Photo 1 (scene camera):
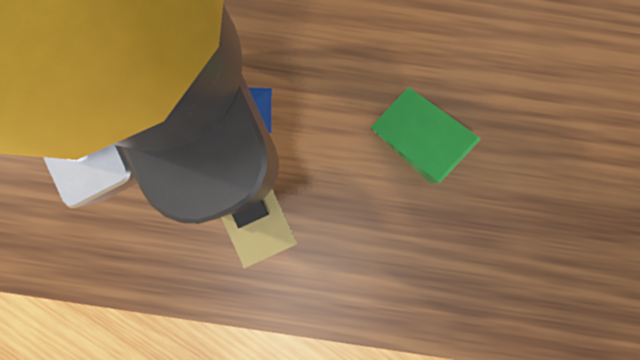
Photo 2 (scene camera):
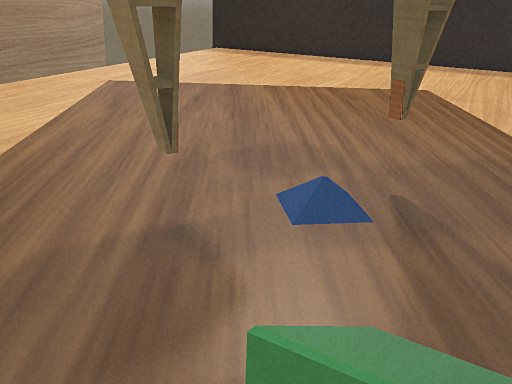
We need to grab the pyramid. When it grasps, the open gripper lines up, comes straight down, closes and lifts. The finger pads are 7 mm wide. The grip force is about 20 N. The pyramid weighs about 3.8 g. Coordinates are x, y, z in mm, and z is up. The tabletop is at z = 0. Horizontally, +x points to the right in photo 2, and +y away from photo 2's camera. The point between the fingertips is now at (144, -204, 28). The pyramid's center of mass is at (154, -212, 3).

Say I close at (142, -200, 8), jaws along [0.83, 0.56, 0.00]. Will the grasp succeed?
No
